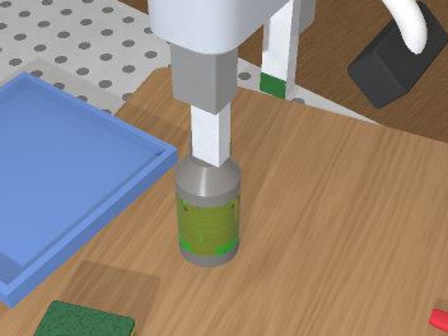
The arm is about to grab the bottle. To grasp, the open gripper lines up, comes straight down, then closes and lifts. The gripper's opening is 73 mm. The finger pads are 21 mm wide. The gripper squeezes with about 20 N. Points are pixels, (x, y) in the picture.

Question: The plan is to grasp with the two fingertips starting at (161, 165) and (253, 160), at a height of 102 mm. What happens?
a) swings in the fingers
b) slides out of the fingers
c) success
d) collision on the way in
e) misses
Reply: c
